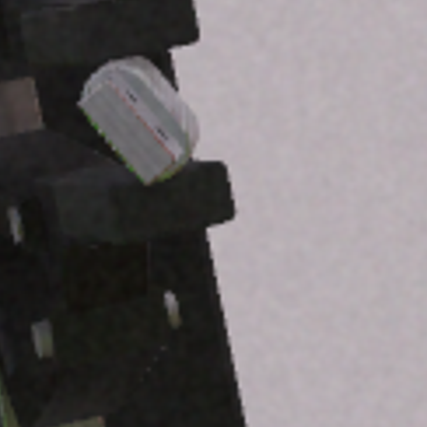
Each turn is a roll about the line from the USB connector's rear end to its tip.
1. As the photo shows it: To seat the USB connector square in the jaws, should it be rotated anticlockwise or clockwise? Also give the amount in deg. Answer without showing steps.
clockwise, 29 degrees
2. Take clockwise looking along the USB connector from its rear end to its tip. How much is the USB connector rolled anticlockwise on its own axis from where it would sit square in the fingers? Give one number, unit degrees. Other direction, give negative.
-29
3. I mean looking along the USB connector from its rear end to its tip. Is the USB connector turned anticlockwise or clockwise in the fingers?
clockwise
